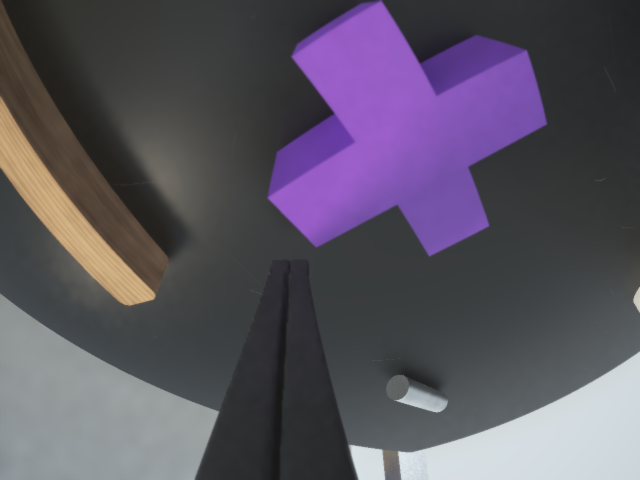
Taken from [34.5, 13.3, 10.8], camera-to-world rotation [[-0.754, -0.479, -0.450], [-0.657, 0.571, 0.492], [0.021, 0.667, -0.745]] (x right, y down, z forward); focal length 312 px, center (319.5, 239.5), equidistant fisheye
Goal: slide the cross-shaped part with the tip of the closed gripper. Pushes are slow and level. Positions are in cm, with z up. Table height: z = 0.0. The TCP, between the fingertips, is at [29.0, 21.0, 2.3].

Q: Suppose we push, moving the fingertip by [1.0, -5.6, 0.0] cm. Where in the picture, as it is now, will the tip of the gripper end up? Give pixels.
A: [377, 164]

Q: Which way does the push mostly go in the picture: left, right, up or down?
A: up

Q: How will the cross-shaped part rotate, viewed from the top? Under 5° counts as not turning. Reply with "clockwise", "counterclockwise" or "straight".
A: clockwise

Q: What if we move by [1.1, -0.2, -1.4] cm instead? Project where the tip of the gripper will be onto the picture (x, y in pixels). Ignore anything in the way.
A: [274, 235]

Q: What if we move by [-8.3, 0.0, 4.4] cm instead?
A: [426, 411]

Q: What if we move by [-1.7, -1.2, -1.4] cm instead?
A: [338, 254]
